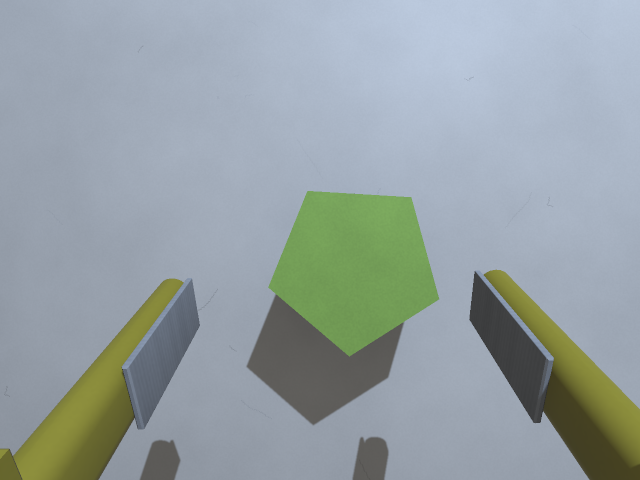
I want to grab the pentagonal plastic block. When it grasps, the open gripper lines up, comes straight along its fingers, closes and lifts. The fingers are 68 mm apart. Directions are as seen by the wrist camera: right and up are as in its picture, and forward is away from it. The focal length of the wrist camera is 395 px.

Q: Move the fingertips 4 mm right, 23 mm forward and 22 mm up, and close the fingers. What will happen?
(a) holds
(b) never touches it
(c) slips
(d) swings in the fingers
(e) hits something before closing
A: b
